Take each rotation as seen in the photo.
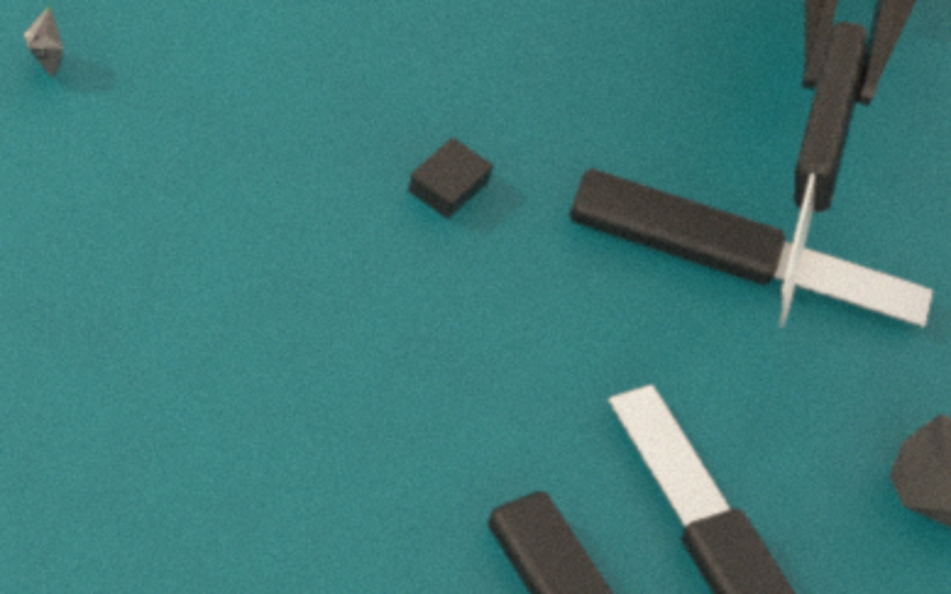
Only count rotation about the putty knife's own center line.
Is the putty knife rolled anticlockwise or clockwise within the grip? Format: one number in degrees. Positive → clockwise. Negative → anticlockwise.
-16
